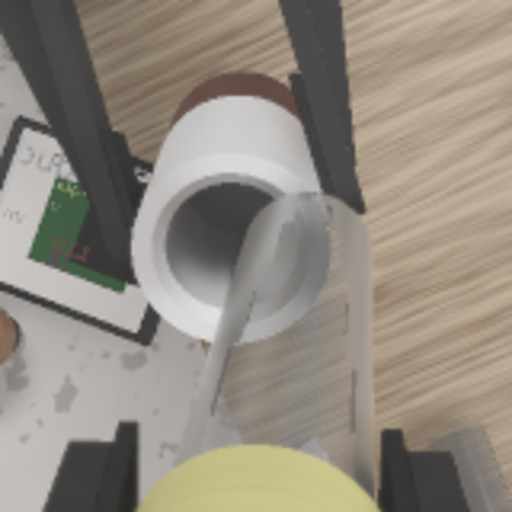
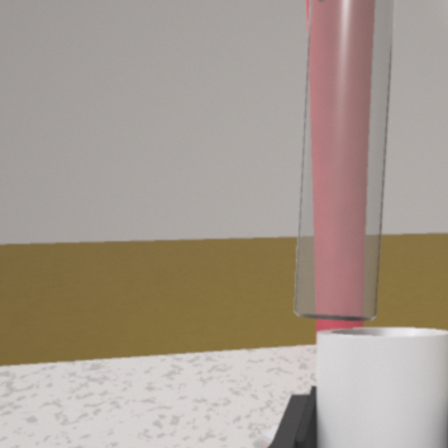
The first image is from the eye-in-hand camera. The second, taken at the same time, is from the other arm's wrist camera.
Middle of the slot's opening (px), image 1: [231, 250]
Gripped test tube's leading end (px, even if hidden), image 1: [307, 252]
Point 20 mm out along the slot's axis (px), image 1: [226, 292]
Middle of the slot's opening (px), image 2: [383, 331]
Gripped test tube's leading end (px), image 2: [335, 317]
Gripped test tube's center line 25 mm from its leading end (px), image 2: [341, 210]
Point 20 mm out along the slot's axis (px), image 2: [383, 245]
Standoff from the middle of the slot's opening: 0.33 cm
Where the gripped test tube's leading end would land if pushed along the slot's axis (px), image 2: [335, 331]
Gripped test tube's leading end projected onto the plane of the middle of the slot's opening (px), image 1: [307, 246]

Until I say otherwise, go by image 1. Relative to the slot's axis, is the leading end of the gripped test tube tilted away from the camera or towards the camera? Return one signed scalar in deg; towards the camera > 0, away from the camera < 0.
0

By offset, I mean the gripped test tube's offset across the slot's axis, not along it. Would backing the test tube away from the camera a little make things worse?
No

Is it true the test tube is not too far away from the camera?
Yes

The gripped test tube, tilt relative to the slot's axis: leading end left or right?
Right

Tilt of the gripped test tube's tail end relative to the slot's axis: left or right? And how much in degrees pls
4° left

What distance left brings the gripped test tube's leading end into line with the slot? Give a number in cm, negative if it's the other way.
+1.17

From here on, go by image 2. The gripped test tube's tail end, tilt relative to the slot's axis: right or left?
Right

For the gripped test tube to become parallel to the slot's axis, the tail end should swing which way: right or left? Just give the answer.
Left

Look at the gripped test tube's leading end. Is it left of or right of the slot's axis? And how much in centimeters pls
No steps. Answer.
1.13 cm left

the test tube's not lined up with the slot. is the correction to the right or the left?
to the right
